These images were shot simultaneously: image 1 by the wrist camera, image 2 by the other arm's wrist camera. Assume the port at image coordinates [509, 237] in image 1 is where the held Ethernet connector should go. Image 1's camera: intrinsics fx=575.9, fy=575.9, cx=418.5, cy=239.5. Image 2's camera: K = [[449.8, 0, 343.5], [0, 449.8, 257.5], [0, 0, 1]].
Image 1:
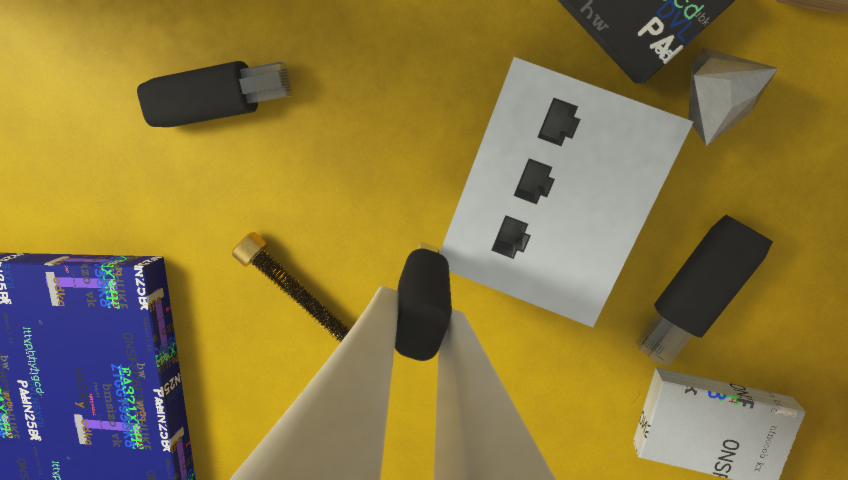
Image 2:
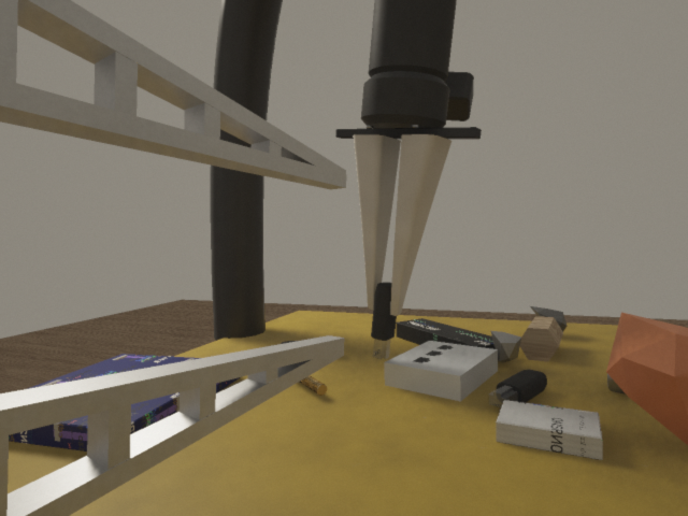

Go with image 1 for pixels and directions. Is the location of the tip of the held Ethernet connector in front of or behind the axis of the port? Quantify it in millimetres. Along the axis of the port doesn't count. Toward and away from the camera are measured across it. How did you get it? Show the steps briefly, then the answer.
Image 1: tip at x=424, y=259, port at x=509, y=237
Image 2: tip at x=380, y=356, port at x=421, y=359
Let g be the gap along the axis, d the offset away from image 1's camera, and s the offset to the right in image 1
s ≈ -25.0 mm
In image 1 it looks 9.1 mm out along the axis: 0.25 g + 0.94 d + 0.25 s = 9.1
In image 2 it looks 2.0 mm out along the axis: 0.96 g - 0.26 d - 0.11 s = 2.0
Solving: g = 3.4 mm, d = 15.4 mm
=> Behind, 15.4 mm
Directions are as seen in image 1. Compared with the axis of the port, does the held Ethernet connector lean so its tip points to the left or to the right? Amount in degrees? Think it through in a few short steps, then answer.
Tip at x=424, y=259
50 mm back along its center line: x=421, y=325
If it were straight, that would be at x=394, y=315
The difference has a component of 28.3 px to the right
At about 3.89 px/mm, that's 28.3 / 3.89 = 7.3 mm
Its tail end leans asin(7.3 / 50) = 8° that way, so its tip points to the left
=> Left, 8 deg
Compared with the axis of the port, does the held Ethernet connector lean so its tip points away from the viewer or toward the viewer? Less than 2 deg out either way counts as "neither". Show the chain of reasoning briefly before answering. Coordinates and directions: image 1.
If it were straight, the held Ethernet connector would be seen about 19° from end-on
It's seen about 20° from end-on
Its tail end leans 20 - 19 = 1° away from the viewer, so its tip points toward the viewer
=> neither
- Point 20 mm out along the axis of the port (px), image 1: x=508, y=253
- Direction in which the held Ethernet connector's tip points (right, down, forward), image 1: [0.03, -0.30, 0.95]
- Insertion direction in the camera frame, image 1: [0.16, -0.26, 0.95]
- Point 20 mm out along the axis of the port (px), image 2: x=420, y=332
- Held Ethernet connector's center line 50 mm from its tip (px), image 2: x=387, y=289
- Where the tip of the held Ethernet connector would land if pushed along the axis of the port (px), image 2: x=380, y=361
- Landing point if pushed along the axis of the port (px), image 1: x=425, y=256
